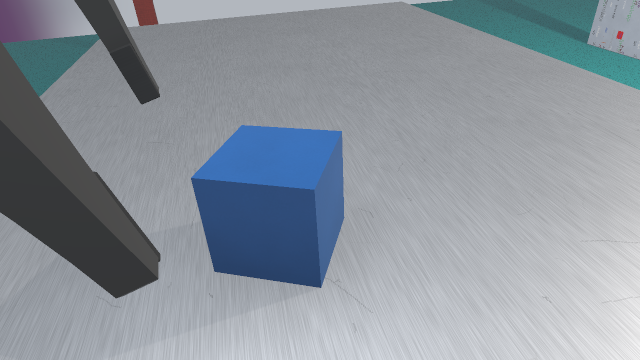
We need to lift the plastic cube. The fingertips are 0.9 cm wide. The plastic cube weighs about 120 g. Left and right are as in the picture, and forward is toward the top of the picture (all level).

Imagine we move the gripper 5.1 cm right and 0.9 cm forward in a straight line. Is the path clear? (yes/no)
yes
